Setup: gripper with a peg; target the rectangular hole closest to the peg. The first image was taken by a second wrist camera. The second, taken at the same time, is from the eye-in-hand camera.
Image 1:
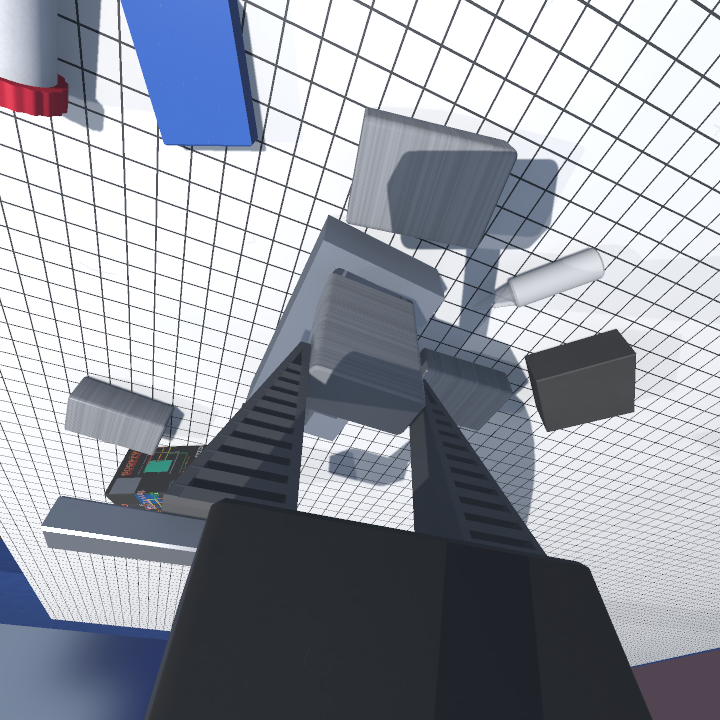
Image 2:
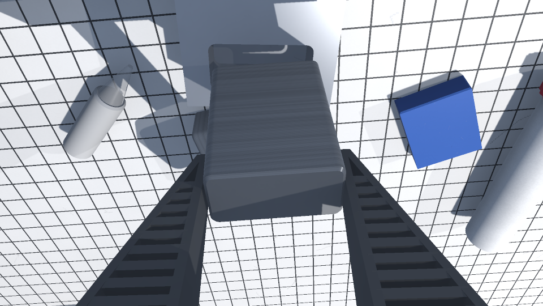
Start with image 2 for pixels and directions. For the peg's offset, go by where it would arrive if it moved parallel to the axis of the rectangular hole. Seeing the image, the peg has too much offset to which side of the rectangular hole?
The right
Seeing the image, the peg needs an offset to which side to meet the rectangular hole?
The left
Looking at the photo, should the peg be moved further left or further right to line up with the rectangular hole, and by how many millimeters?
Further left, 1.9 mm
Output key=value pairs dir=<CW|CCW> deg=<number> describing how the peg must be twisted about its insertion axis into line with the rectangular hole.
dir=CW deg=4
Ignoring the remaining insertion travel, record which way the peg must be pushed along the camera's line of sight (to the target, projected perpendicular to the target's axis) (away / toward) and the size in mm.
Toward, 2.6 mm
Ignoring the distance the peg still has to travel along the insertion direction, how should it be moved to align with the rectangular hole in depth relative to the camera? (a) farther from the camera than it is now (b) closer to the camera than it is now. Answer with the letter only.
b
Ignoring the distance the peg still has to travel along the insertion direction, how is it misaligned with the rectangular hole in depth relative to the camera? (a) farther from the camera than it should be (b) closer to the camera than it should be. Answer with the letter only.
a
